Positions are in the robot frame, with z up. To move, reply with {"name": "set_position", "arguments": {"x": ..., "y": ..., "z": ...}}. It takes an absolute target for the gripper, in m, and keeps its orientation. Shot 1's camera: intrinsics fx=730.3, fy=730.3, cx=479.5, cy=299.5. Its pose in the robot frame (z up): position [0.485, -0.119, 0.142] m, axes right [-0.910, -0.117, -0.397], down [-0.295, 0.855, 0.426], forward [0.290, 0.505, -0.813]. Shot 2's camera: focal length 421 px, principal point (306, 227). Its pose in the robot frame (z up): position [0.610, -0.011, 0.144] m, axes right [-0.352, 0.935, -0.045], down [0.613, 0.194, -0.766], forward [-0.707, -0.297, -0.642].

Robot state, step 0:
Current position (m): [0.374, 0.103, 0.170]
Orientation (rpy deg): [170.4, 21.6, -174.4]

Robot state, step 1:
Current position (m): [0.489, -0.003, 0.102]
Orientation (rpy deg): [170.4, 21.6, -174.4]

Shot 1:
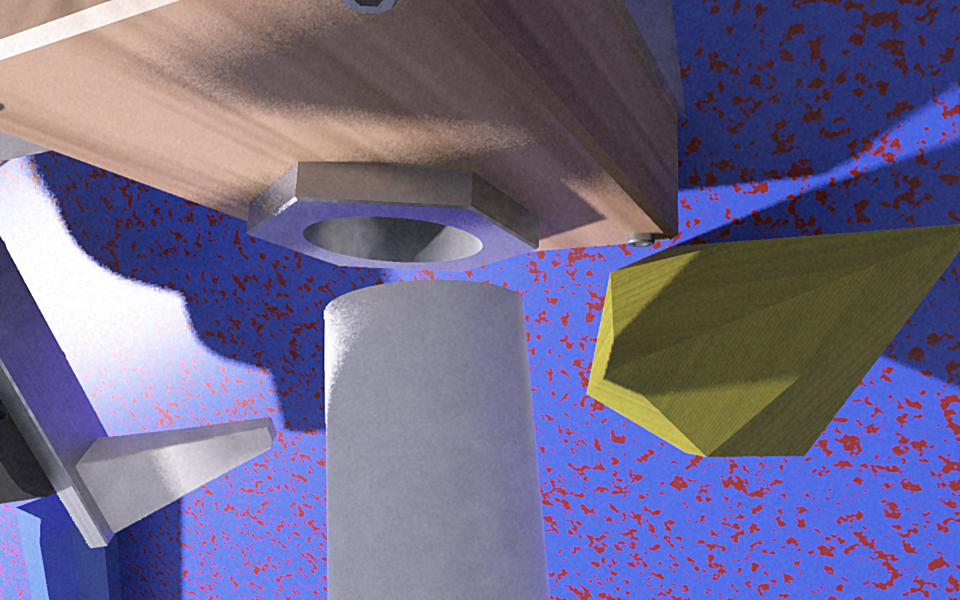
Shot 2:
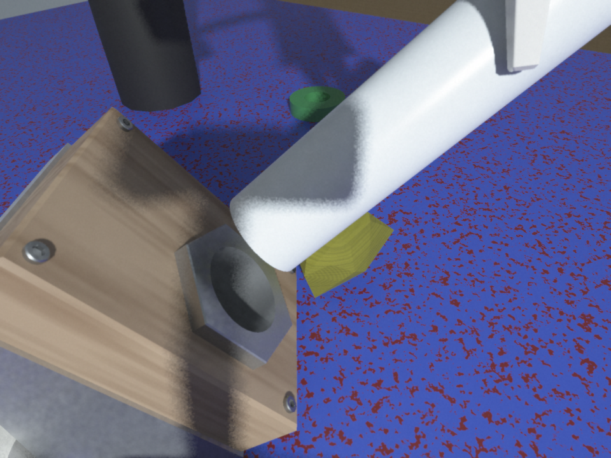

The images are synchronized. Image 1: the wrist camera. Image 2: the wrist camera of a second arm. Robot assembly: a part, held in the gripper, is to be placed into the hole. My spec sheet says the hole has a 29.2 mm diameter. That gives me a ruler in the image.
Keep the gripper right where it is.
{"name": "set_position", "arguments": {"x": 0.489, "y": -0.003, "z": 0.102}}
